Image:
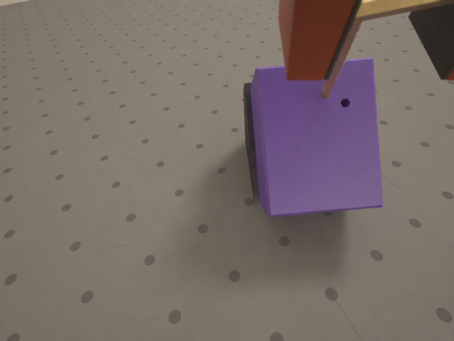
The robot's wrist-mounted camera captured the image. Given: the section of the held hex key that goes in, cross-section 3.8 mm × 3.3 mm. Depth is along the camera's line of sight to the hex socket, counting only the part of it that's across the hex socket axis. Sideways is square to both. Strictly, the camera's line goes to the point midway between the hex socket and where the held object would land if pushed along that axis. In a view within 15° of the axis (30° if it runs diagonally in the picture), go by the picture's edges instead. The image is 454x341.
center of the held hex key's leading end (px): (325, 94)
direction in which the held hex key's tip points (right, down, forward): [0.27, -0.05, 0.96]
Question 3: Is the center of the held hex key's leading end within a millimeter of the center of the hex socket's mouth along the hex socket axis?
yes
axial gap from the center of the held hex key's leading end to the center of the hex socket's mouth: 0.6 mm
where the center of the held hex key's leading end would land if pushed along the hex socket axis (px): (324, 95)
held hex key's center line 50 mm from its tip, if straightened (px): (408, 39)
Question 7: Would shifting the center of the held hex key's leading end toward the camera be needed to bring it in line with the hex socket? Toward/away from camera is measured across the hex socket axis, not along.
no
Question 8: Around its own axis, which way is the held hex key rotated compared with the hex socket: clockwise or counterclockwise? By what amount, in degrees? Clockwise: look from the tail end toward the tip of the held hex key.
clockwise, 1°
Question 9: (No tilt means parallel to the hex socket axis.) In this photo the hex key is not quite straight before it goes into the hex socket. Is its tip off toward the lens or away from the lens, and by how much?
Away from the lens, 13°
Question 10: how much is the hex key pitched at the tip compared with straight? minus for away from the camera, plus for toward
-13°
